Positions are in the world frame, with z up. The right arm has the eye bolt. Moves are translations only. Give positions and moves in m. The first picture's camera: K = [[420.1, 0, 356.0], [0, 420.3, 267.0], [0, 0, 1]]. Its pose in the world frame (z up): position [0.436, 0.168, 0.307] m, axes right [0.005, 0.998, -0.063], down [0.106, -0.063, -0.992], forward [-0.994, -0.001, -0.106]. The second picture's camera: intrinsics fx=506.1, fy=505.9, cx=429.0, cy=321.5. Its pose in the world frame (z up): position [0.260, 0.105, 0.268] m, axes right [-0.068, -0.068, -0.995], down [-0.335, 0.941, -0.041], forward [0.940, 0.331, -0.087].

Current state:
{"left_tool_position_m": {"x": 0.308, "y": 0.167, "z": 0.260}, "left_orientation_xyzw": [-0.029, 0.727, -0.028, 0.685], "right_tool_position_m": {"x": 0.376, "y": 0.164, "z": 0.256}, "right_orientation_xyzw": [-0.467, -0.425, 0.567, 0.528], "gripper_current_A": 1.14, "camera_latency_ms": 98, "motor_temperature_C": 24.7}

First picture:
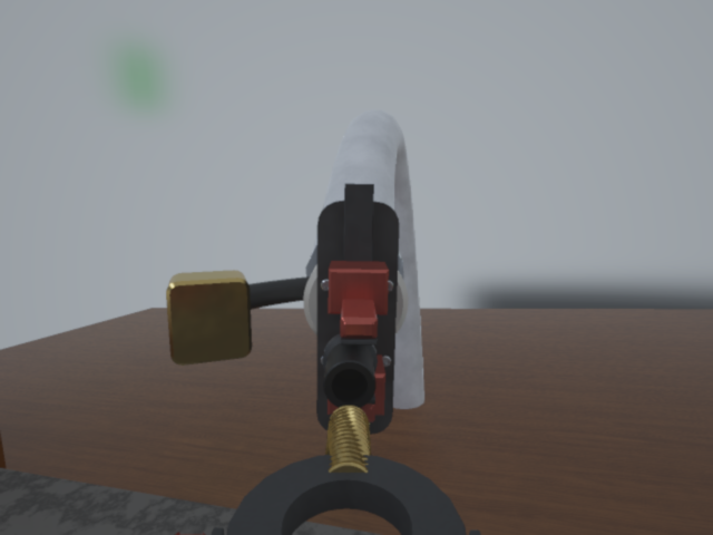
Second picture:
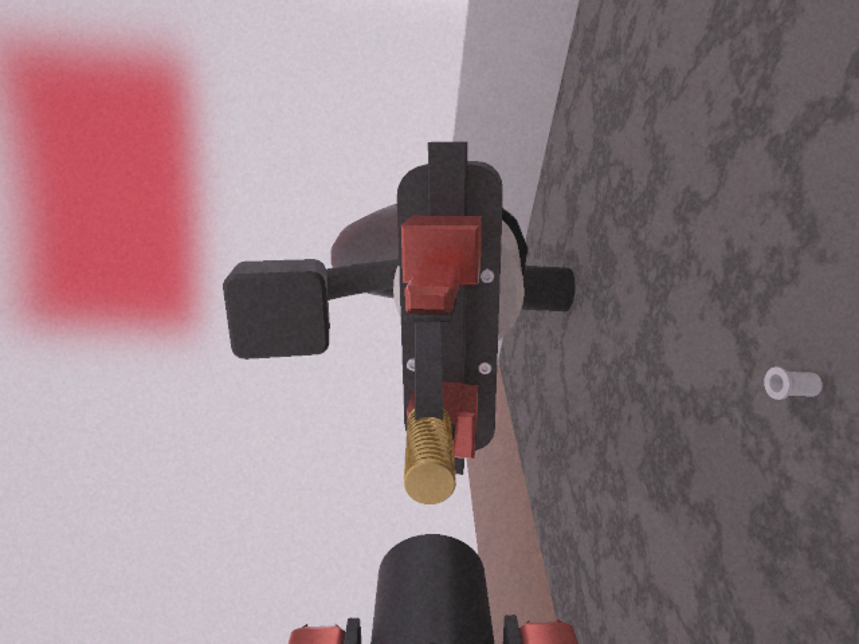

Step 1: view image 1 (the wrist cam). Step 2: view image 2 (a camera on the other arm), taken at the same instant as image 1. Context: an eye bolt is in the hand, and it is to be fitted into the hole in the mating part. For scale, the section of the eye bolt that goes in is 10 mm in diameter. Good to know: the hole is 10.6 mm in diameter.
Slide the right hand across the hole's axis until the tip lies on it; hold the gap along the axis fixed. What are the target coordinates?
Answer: {"x": 0.376, "y": 0.164, "z": 0.256}
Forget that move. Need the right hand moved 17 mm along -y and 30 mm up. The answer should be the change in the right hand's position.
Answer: {"x": 0.000, "y": -0.017, "z": 0.030}
